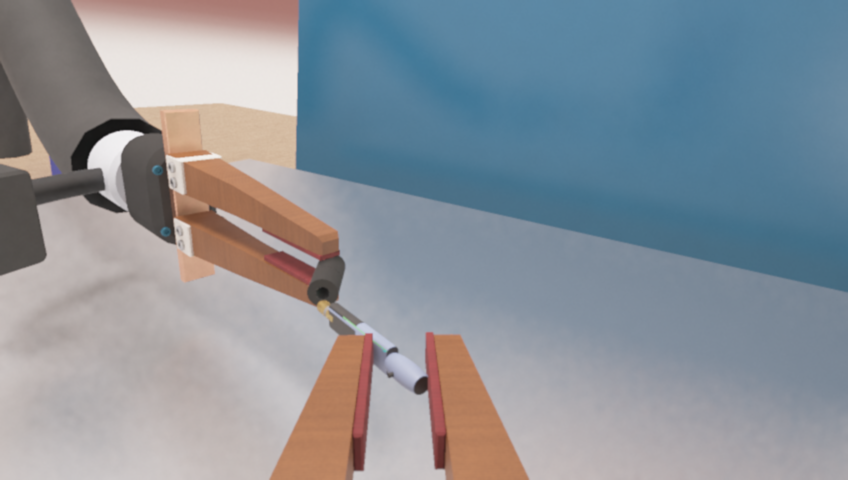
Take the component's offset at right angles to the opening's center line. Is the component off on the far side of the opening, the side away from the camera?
Yes

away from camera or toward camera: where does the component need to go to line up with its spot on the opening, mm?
toward camera, 1.5 mm

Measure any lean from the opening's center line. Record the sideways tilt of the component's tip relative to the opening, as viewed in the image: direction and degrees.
Left, 31°

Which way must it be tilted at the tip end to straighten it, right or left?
right

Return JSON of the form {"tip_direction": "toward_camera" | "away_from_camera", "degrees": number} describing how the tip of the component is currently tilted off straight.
{"tip_direction": "away_from_camera", "degrees": 15}

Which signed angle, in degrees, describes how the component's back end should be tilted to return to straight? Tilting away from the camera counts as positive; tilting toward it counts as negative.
+15°

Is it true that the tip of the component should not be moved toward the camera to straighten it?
No

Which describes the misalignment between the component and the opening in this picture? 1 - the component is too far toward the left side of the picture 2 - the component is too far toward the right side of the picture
2
